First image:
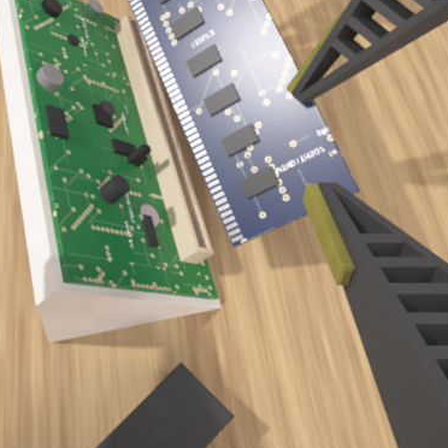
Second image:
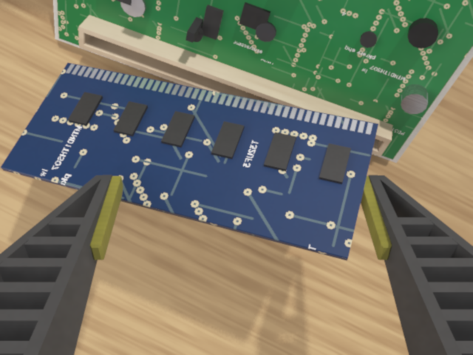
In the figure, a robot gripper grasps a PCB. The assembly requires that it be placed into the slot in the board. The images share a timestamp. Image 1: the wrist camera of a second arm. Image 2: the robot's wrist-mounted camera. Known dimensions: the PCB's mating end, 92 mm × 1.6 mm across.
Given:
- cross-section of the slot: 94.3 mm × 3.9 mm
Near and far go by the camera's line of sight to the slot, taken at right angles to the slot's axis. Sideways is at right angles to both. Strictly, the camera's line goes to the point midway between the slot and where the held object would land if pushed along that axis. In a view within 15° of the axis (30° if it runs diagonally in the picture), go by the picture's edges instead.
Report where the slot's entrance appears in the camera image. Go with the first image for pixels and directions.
(165, 121)

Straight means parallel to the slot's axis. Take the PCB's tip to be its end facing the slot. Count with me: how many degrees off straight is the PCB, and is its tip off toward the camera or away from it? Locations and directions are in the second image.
13.8 degrees, toward the camera.

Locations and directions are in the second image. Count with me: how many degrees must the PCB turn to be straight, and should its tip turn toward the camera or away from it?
13.8 degrees, away from the camera.

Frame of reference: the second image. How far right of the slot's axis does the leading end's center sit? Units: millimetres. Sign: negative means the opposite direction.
-5.4

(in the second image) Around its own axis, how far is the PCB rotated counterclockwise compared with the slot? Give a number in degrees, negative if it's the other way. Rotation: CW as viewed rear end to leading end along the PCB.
14.7

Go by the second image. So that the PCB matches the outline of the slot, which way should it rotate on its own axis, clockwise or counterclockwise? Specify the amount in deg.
14.7° clockwise

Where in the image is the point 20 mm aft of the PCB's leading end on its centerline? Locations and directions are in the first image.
(231, 80)

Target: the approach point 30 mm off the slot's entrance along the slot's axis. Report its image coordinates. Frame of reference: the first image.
(231, 65)

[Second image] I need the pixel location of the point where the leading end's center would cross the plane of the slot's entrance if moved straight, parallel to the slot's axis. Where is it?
(220, 74)

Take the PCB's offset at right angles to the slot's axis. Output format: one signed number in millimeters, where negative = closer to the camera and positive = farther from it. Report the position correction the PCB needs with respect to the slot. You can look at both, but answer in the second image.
4.4

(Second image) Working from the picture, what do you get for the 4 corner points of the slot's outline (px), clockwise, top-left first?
(84, 33), (382, 142), (377, 150), (84, 44)

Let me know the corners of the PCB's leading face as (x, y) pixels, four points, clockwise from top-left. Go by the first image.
(128, 1), (130, 2), (231, 240), (230, 240)

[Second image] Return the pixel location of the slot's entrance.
(232, 92)

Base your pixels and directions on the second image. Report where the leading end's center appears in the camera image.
(211, 92)

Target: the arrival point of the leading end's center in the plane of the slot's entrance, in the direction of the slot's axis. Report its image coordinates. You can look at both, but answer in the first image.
(158, 128)

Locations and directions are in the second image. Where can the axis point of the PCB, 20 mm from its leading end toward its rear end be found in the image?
(186, 149)

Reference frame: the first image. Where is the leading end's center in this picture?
(176, 113)

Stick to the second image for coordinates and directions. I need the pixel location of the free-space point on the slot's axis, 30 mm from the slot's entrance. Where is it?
(202, 161)

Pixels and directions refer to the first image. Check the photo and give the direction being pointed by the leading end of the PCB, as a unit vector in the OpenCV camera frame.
[-0.78, 0.44, 0.44]
